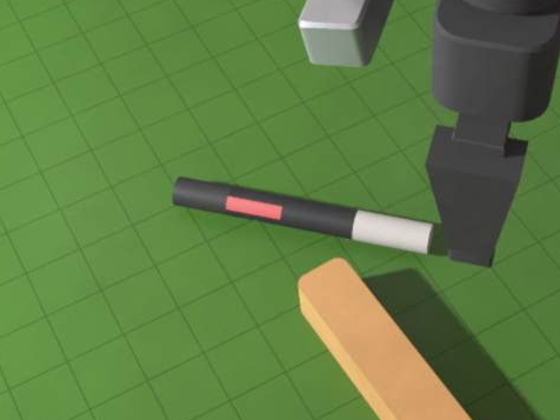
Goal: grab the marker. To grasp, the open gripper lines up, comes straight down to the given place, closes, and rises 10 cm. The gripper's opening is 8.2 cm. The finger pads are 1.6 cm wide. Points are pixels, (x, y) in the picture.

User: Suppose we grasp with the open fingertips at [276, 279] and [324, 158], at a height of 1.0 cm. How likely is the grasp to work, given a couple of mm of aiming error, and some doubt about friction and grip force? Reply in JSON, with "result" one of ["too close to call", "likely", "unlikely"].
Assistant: {"result": "too close to call"}
